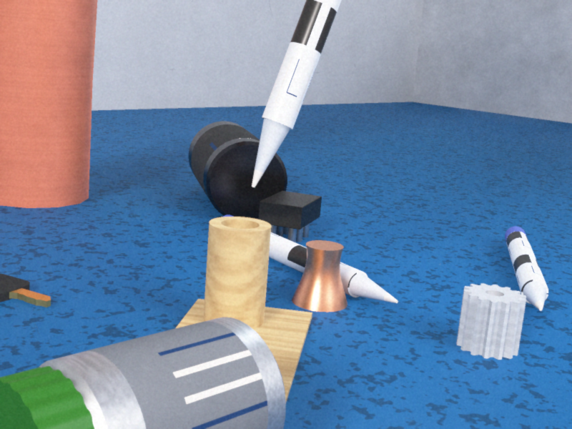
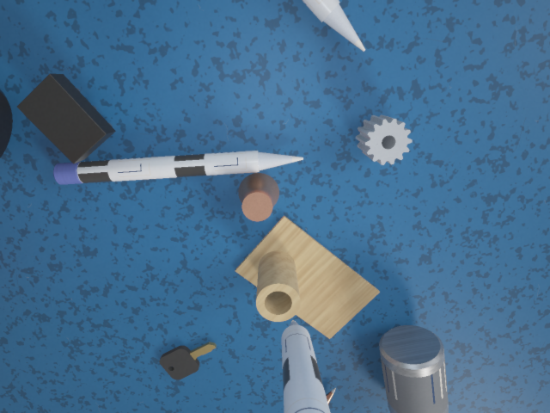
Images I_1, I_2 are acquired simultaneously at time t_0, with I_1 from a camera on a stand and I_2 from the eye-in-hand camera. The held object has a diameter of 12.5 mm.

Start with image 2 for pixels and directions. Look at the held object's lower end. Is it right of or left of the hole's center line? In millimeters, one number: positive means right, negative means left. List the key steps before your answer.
Leading end at [293, 321], hole at [278, 303]
Gap along the axis ≈ 16.3 mm
Pushed straight in, it lands at [291, 302]
Its miss has a component of 13.2 px right
Scale that way ≈ 1.83 px/mm
Offset = 13.2 / 1.83 = 7.2 mm
=> 7.2
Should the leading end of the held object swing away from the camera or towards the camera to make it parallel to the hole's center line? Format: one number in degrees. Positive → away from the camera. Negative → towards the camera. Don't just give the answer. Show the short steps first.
If it were straight, the held object would be seen about 37° from end-on
It's seen about 17° from end-on
Its back end leans 37 - 17 = 20° towards the camera, so its leading end points away from the camera
=> -20
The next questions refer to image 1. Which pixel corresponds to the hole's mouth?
[240, 223]
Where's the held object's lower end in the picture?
[253, 187]
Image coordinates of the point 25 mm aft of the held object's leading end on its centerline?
[276, 125]
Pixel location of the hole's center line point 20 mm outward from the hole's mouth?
[243, 173]
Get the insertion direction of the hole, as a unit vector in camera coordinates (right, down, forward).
[-0.08, 0.97, 0.22]
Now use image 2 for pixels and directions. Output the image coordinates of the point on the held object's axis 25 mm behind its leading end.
[295, 338]
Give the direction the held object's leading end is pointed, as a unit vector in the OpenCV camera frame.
[0.01, 0.02, 1.00]
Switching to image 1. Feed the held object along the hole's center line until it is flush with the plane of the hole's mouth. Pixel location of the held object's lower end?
[250, 228]
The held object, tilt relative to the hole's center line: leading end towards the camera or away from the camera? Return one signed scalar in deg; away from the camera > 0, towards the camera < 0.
-11
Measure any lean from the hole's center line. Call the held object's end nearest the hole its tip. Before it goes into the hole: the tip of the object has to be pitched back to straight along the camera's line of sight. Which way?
Away from the lens
